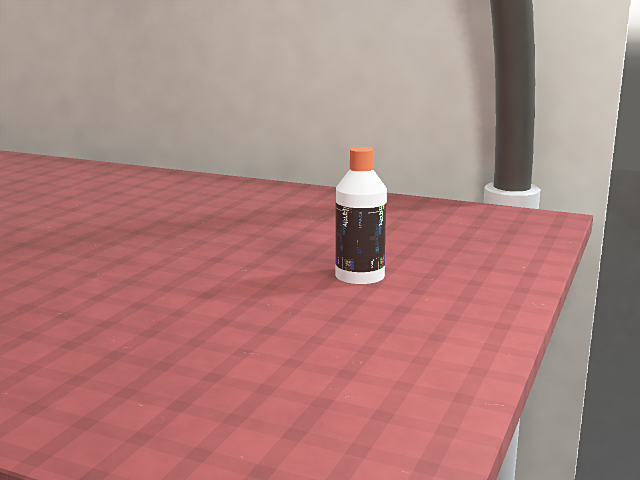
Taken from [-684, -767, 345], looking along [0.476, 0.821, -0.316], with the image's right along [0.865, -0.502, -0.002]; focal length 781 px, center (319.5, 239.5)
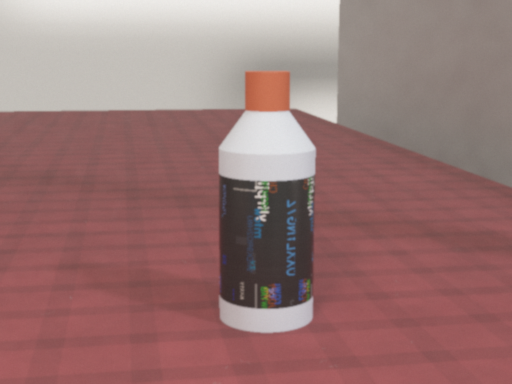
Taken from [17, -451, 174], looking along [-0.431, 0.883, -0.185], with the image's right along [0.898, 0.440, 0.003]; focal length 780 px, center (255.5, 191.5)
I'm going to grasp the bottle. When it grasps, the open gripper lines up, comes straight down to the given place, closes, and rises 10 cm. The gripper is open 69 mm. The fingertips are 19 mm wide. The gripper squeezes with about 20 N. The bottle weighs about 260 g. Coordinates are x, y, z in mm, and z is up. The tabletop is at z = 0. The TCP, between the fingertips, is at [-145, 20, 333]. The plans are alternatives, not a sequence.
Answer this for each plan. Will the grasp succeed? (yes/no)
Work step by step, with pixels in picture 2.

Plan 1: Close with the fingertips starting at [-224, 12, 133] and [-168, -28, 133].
Open fingertips: [236, 106] and [288, 114]
Their height above the table: 133 mm
Way in: clear.
The fingers overlap it by 24 mm from their tips.
Width at the pads: 29 mm
Once gripped, the pads press on it head-on.
Weight: about 260 g
Center of mass: [266, 218], 1 mm horizontally from the middle of where it's gripped
The pads can hold that.
Answer: yes

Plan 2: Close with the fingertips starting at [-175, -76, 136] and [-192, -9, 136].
Open fingertips: [240, 116] and [265, 106]
Their height above the table: 136 mm
Way in: a finger hits the bottle at [279, 72].
Answer: no

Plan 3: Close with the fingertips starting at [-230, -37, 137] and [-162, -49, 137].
Open fingertips: [190, 105] and [283, 111]
Their height above the table: 137 mm
Way in: clear.
Between the pads: nothing. They close 8 mm to the side of it.
Answer: no

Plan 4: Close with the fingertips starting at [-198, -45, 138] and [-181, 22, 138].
Open fingertips: [229, 106] and [300, 100]
Their height above the table: 138 mm
Way in: clear.
The fingers overlap it by 20 mm from their tips.
Width at the pads: 27 mm
Once gripped, the pads press on it head-on.
Weight: about 260 g
Center of mass: [266, 218], 1 mm horizontally from the middle of where it's gripped
The pads can hold that.
Answer: yes

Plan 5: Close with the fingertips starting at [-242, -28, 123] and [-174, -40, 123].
Open fingertips: [180, 126] and [270, 133]
Their height above the table: 123 mm
Way in: clear.
The fingers overlap it by 7 mm from their tips.
They meet a corner or a slope.
That's too steep for friction to hold.
Answer: no
